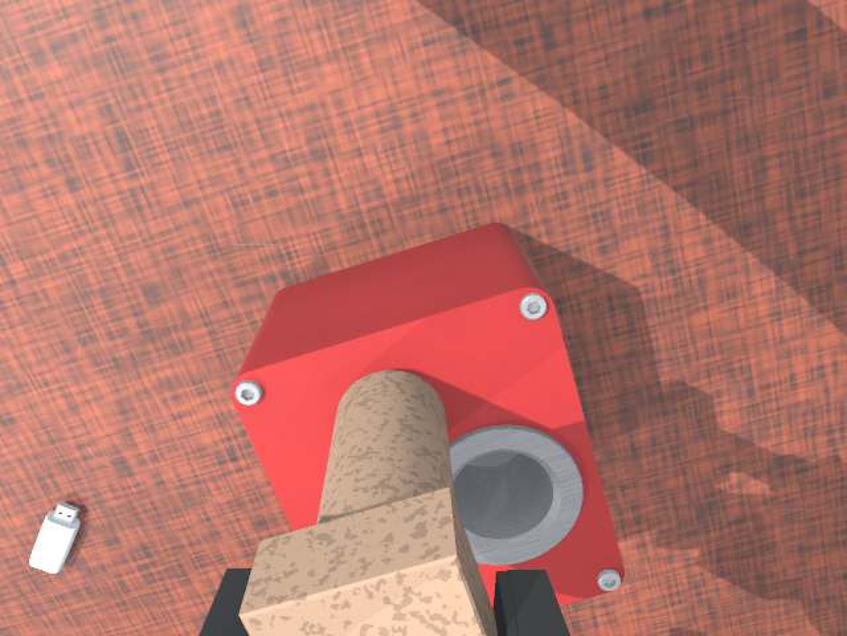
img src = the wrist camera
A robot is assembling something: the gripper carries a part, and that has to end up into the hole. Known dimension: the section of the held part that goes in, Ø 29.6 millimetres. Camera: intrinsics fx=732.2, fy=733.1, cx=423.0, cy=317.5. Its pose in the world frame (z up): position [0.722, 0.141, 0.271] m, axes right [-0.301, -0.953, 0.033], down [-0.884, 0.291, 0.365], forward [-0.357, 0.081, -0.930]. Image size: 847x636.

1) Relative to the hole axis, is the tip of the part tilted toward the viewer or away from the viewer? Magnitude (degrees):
Away, 1 degree

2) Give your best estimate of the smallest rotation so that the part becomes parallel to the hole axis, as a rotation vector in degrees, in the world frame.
[0, -1, 0]

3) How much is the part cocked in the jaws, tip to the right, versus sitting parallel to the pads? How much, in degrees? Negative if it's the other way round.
0

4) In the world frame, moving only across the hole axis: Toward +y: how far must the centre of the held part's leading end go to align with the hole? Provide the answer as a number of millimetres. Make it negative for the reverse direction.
-21.8

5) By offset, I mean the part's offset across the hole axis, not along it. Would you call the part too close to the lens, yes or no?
Yes

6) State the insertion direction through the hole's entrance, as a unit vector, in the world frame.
[0.00, 0.00, -1.00]

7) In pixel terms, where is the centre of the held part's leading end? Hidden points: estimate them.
(391, 420)

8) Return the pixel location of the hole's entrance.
(502, 500)

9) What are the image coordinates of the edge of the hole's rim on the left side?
(450, 506)

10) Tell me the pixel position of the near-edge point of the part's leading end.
(383, 370)

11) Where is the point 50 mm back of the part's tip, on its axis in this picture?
(387, 536)

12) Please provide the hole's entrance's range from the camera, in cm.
21.9 cm

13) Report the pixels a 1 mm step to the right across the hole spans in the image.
3.5

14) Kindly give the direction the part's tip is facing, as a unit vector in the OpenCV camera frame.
[-0.03, -0.35, 0.94]

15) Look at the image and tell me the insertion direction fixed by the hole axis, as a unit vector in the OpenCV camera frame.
[-0.03, -0.36, 0.93]

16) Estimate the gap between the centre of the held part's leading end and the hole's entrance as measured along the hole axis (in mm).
2.0 mm

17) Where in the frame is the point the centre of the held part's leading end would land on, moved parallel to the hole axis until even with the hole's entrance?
(391, 416)

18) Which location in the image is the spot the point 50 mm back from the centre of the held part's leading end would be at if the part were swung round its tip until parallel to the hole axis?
(389, 539)

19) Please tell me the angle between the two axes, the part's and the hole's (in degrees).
1 degree
